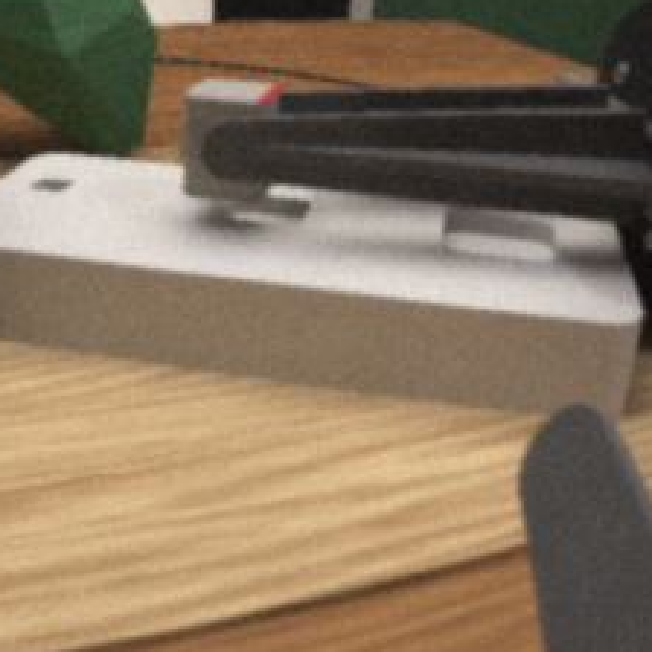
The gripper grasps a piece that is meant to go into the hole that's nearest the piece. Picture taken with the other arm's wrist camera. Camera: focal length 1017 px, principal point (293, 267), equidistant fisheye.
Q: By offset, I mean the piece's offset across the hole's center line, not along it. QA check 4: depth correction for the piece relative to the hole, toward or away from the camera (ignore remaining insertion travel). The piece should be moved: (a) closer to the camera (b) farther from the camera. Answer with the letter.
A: b
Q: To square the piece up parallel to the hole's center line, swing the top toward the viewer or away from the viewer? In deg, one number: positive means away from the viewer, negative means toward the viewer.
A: 0
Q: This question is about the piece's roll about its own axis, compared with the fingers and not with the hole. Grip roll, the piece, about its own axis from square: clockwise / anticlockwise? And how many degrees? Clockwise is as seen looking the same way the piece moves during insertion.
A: clockwise, 15°
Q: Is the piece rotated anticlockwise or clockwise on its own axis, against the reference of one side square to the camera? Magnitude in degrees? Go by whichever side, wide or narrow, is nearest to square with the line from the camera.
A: clockwise, 14°
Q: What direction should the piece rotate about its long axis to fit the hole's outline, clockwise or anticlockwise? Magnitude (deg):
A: anticlockwise, 1°
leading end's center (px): (229, 189)
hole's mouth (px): (267, 208)
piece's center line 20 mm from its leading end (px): (232, 104)
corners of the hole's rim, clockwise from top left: (237, 191), (313, 200), (300, 226), (217, 216)
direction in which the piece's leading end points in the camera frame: [-0.06, 0.92, 0.38]
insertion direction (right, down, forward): [-0.06, 0.92, 0.38]
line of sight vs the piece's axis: 72°
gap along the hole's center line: 7.3 mm
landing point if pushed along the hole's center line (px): (228, 219)
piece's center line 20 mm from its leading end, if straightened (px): (232, 104)
